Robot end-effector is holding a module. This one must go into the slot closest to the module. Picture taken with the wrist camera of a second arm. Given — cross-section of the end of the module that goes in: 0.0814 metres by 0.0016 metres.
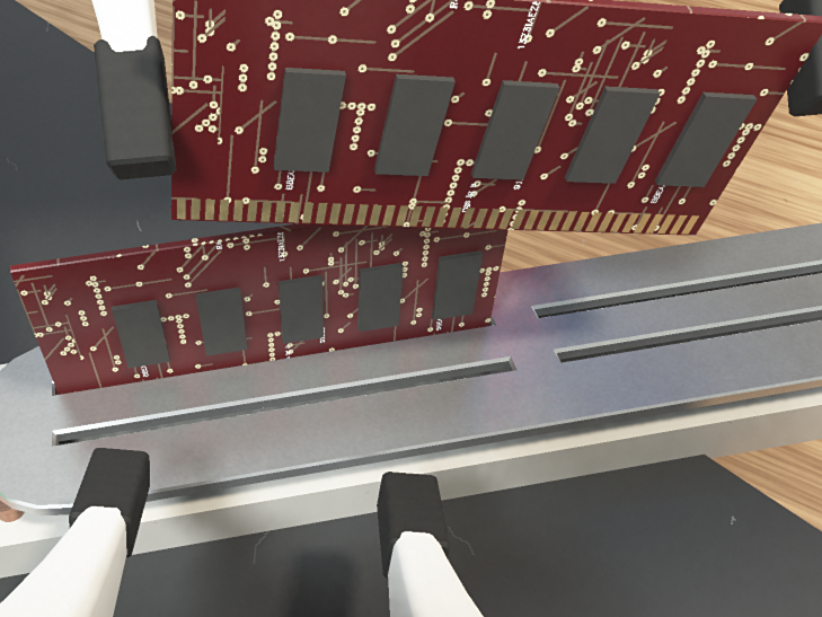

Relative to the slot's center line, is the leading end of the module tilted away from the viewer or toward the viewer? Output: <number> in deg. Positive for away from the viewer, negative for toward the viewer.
0

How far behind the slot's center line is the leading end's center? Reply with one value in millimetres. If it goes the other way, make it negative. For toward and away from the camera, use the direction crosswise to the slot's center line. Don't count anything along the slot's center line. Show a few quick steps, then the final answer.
Leading end at (445, 225), slot at (288, 400)
Gap along the axis ≈ 33.3 mm
Pushed straight in, it lands at (426, 373)
Its miss has a component of 30.7 px away from the viewer
Scale that way ≈ 4.24 px/mm
Offset = 30.7 / 4.24 = 7.2 mm
Final answer: 7.2

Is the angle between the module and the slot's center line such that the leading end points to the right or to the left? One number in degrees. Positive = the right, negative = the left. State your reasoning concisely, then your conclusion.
Leading end at (445, 225)
30 mm back along its center line: (508, 32)
If it were straight, that would be at (469, 29)
The difference has a component of 39.0 px to the right
At about 8.27 px/mm, that's 39.0 / 8.27 = 4.7 mm
Its top leans asin(4.7 / 30) = 9° that way, so its leading end points to the left
Final answer: -9

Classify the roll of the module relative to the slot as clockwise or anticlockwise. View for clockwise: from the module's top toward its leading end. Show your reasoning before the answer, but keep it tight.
Across its leading end, its midline runs from (184, 217) to (682, 232)
Matched to the slot, that would run from (185, 231) to (674, 220)
So it's rolled about 4° clockwise
Final answer: Clockwise

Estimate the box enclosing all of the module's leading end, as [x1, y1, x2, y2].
[184, 213, 684, 236]

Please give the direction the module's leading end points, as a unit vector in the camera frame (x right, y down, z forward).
[-0.12, 0.60, 0.79]

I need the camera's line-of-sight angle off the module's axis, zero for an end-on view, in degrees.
53

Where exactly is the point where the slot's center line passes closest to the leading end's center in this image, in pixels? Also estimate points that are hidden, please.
(278, 254)
